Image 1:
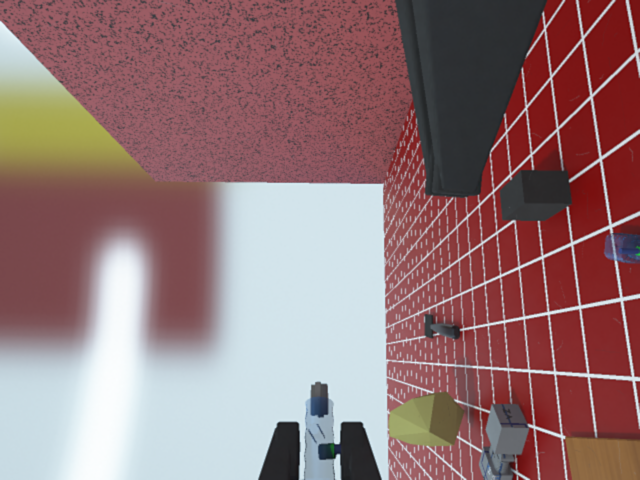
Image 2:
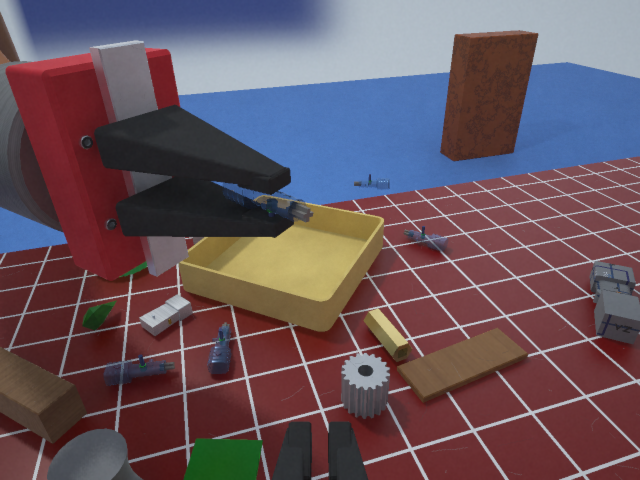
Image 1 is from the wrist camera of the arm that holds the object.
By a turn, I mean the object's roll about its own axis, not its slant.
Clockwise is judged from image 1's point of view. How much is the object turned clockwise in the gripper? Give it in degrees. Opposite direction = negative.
-12
